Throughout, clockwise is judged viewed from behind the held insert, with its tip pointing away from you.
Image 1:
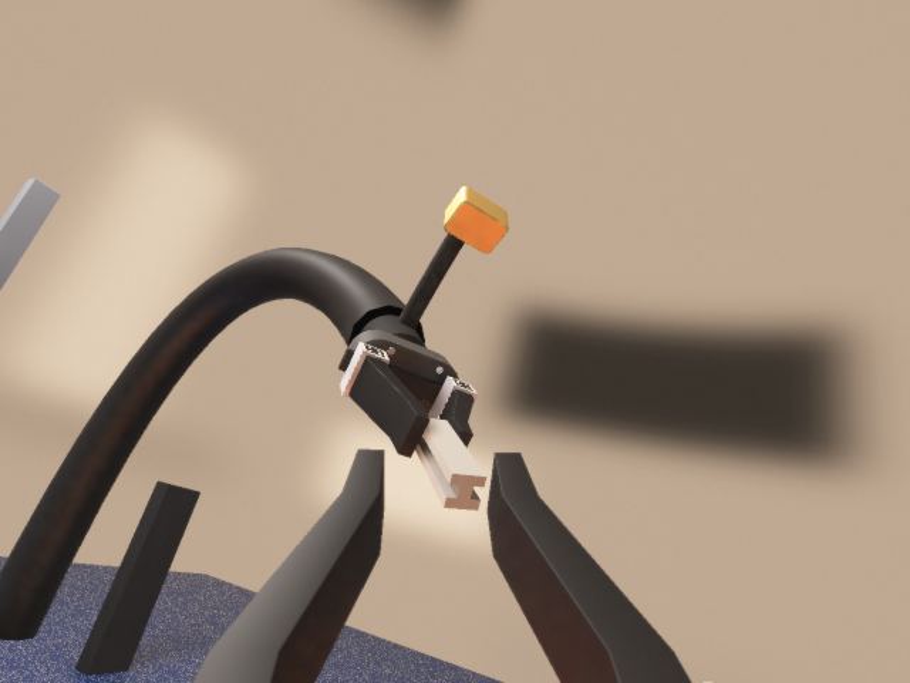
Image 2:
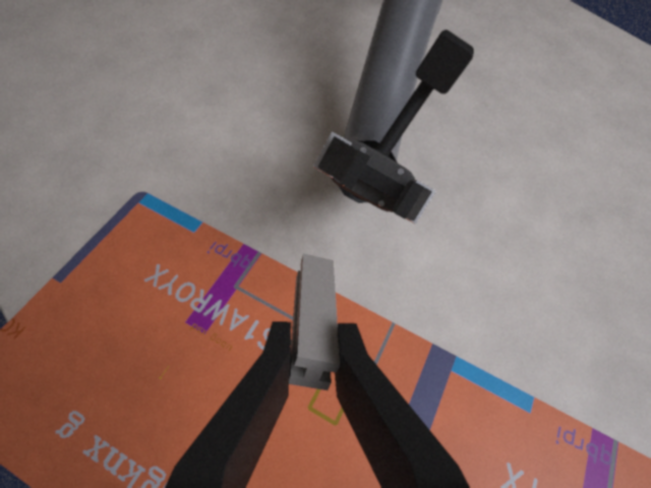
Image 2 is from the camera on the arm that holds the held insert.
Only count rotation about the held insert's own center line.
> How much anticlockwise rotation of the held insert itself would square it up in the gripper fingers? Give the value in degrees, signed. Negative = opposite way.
12.0
